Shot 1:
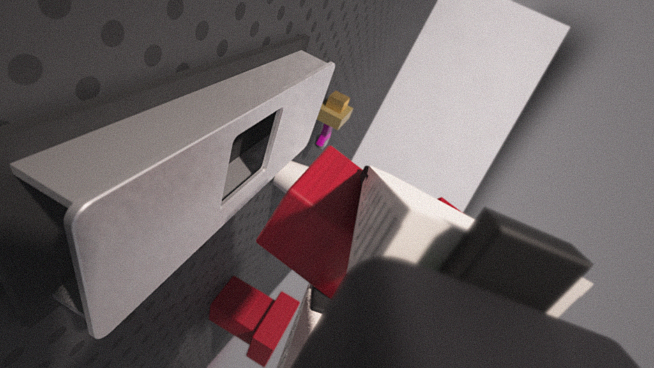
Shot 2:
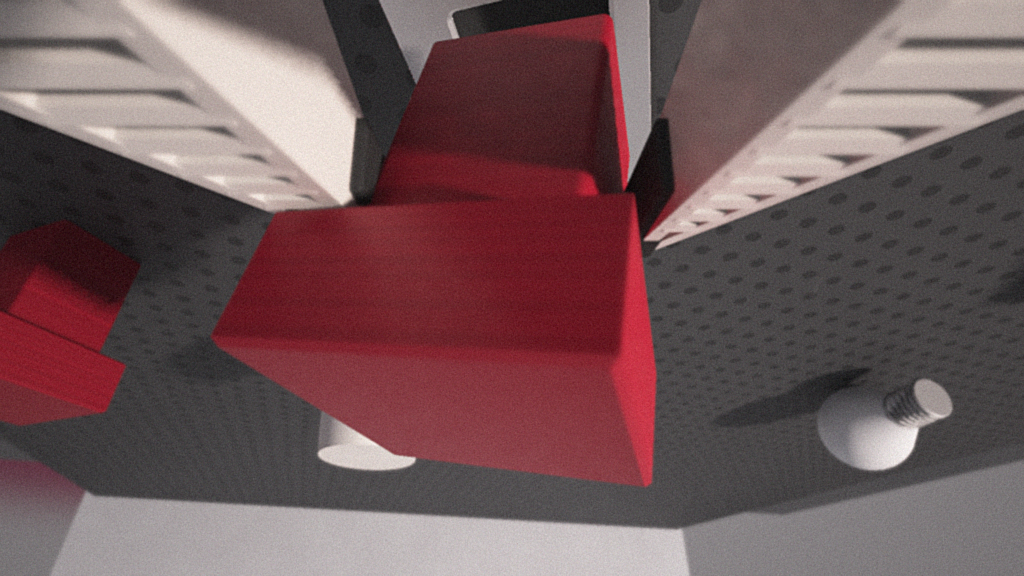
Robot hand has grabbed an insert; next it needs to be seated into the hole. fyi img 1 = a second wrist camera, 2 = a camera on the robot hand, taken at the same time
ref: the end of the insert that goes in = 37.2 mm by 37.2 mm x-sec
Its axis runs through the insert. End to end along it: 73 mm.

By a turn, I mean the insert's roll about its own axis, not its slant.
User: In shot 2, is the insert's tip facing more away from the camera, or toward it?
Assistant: Away
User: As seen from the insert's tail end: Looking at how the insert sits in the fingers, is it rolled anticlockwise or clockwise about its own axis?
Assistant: Anticlockwise
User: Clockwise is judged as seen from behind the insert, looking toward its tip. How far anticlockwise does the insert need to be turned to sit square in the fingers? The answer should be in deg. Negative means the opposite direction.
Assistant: -16
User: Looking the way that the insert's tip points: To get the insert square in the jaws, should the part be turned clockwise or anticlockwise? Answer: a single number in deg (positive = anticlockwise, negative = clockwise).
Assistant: -16
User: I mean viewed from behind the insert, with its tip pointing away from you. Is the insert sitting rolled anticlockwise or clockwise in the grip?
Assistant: Anticlockwise
